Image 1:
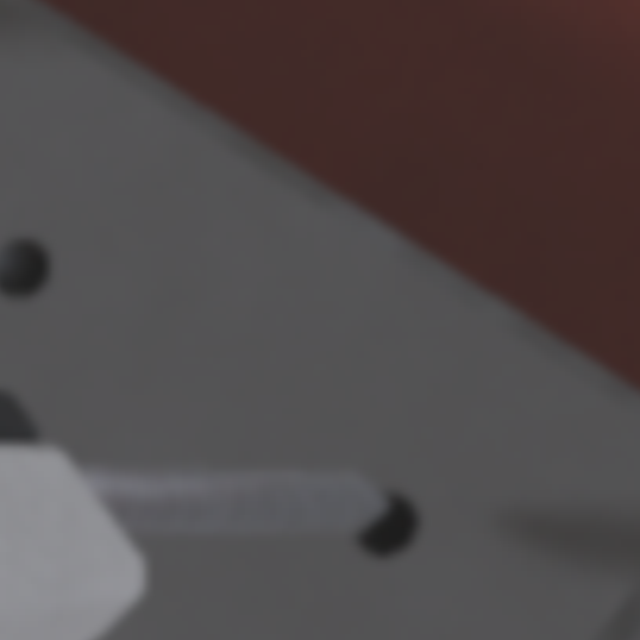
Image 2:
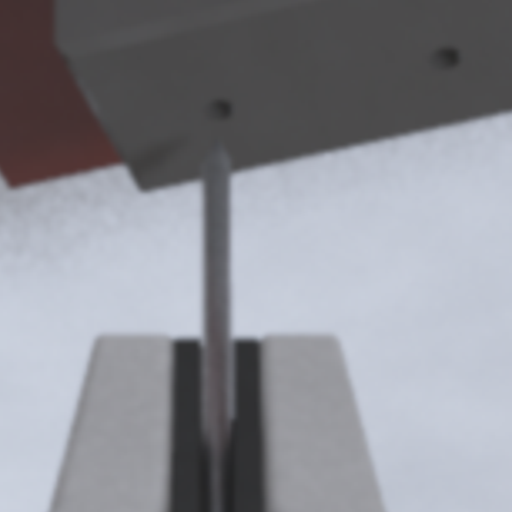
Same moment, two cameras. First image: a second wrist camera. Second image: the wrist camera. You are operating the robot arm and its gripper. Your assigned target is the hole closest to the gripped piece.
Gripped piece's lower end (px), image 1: (386, 504)
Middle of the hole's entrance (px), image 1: (385, 524)
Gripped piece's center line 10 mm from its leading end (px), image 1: (259, 502)
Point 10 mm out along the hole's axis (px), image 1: (320, 455)
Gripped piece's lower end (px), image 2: (216, 139)
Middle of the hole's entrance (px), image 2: (218, 110)
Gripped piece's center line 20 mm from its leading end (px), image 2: (216, 299)
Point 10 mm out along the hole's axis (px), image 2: (225, 212)
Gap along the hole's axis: 3 mm
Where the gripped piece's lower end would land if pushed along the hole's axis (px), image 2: (215, 114)
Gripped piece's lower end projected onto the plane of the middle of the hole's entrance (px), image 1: (401, 520)
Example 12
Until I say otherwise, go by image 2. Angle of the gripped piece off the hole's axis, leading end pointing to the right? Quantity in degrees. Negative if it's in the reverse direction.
+2
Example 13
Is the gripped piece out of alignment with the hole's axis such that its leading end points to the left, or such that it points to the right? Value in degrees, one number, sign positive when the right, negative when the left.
+2
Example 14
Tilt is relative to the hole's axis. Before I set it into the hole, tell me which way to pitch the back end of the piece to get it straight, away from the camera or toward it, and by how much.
Away from the camera by 18°
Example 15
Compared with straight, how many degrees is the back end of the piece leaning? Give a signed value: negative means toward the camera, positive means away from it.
-18°
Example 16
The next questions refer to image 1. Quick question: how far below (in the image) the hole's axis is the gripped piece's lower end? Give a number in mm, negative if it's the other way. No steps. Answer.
0
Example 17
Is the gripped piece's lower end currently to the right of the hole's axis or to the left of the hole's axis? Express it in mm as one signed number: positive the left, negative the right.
-1
